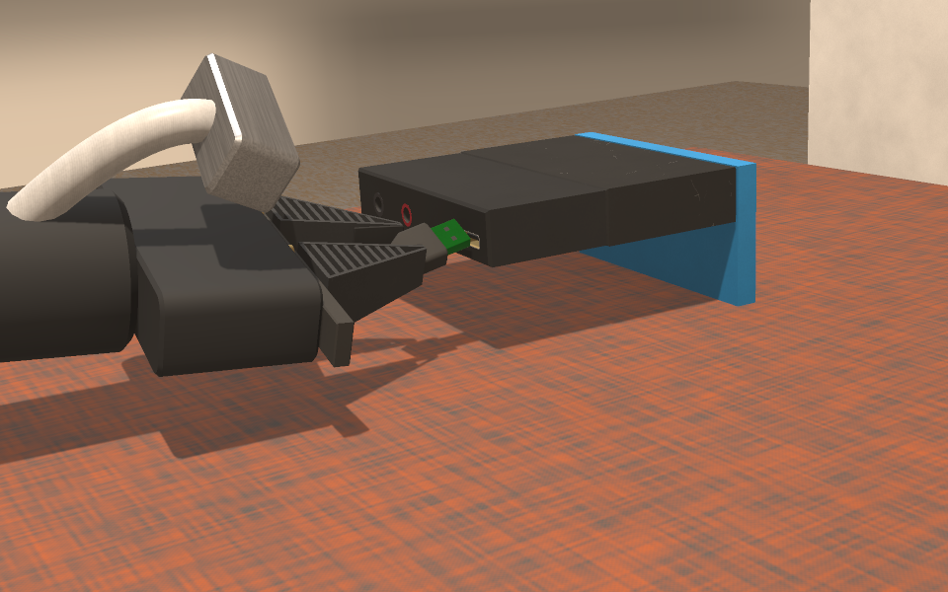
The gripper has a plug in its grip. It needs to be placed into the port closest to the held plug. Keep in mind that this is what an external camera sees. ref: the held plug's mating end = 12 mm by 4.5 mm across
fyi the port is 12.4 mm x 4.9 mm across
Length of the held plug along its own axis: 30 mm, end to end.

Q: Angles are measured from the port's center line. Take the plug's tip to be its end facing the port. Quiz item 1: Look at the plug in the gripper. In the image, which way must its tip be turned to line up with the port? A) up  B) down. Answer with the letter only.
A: B
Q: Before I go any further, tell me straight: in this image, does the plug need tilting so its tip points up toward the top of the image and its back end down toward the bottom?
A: No
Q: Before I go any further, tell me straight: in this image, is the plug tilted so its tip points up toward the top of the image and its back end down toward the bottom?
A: Yes
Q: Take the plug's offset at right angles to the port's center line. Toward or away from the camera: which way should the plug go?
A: Toward the camera
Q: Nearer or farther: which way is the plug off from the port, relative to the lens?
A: Farther
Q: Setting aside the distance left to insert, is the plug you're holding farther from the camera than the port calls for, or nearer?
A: Farther
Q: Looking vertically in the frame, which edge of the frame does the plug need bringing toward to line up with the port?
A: The bottom edge
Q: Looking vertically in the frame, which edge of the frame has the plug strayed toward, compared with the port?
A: The top edge
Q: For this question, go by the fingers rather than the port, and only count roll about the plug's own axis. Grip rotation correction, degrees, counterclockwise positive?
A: +23°
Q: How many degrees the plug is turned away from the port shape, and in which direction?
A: 34° clockwise
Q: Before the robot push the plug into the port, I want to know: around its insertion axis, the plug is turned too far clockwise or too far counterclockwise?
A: Too far clockwise
